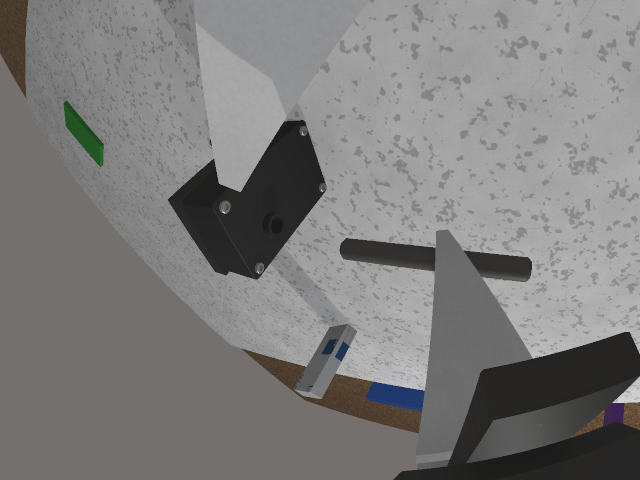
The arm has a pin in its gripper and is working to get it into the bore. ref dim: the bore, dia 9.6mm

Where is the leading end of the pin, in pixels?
(342, 248)
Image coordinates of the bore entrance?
(277, 225)
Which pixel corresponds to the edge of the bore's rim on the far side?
(282, 226)
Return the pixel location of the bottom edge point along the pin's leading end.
(342, 255)
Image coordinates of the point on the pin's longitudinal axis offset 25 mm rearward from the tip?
(398, 255)
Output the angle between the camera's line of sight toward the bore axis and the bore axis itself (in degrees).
51
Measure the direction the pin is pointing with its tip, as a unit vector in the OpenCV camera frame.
[-0.88, -0.09, 0.48]
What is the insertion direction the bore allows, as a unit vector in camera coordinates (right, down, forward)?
[-0.85, -0.13, 0.51]
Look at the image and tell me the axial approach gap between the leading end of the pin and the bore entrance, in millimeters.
44.7
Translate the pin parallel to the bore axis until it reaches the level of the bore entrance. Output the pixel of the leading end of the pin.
(265, 234)
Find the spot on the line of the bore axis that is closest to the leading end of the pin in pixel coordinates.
(353, 237)
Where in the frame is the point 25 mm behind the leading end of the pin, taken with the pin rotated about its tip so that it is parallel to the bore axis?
(397, 258)
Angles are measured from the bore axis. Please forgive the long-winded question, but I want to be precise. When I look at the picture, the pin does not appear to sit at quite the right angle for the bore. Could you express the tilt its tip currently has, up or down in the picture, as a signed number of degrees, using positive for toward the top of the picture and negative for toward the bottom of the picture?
-3°
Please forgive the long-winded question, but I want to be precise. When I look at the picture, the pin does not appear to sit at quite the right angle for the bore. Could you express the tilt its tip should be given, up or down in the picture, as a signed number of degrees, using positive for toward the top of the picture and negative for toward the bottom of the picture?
+3°
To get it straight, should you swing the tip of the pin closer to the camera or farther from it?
farther
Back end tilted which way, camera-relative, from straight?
Away from the camera.
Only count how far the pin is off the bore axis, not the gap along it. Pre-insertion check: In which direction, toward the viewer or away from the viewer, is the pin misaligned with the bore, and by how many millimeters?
Toward the viewer, 8.3 mm
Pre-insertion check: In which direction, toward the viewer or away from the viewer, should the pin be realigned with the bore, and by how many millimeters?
Away from the viewer, 8.3 mm
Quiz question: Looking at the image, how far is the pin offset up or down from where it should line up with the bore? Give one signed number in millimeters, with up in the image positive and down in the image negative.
-5.7 mm
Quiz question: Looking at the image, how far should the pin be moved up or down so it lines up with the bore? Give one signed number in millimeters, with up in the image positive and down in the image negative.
+5.7 mm
